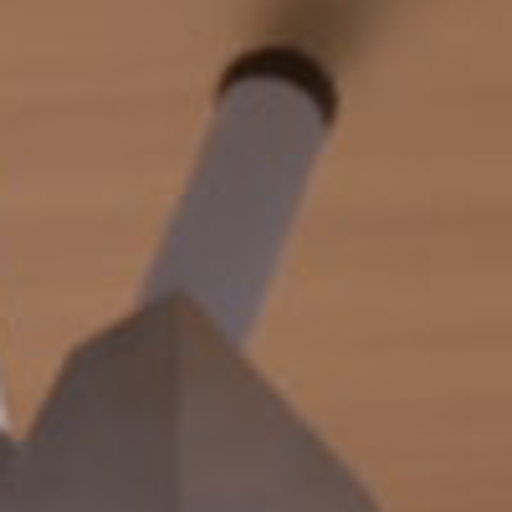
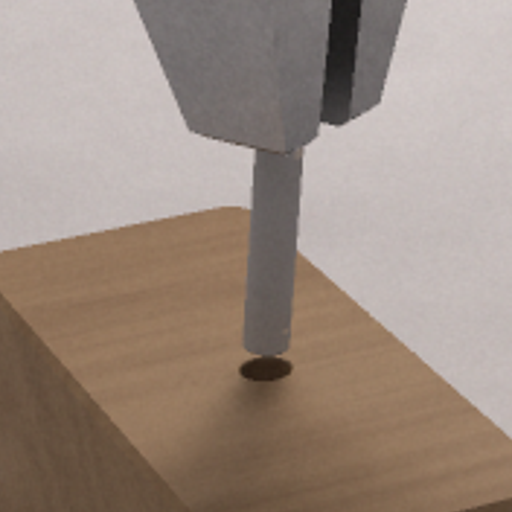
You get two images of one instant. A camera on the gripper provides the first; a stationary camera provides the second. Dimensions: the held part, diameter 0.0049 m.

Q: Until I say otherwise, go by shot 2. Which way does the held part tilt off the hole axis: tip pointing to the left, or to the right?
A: Left
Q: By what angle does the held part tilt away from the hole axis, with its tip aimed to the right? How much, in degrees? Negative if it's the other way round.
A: -6
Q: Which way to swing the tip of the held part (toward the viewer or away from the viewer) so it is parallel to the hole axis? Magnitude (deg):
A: Away, 6 deg
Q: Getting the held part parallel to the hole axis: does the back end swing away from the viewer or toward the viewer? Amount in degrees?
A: Toward, 6 deg
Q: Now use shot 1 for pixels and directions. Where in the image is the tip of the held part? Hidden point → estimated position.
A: (271, 120)
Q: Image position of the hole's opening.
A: (277, 100)
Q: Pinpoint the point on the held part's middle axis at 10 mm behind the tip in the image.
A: (217, 257)
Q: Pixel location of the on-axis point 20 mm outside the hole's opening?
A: (227, 360)
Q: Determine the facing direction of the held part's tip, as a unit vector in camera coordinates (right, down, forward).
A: [0.18, -0.65, 0.73]
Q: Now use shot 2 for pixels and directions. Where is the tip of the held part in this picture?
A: (265, 348)
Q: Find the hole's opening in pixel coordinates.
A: (265, 368)
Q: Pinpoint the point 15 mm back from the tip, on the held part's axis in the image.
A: (275, 210)
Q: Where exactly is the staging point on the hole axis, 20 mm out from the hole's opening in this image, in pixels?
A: (257, 191)
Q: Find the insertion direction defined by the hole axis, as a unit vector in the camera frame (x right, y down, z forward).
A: [0.00, 0.88, 0.48]
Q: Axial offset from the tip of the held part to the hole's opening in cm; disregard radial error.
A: 0.26 cm
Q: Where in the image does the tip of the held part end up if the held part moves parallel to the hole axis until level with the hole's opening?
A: (266, 371)
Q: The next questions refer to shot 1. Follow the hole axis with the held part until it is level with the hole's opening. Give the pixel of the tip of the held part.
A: (277, 89)
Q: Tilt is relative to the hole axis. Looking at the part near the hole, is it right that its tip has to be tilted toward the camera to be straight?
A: No
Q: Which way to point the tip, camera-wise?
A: Away from the camera.
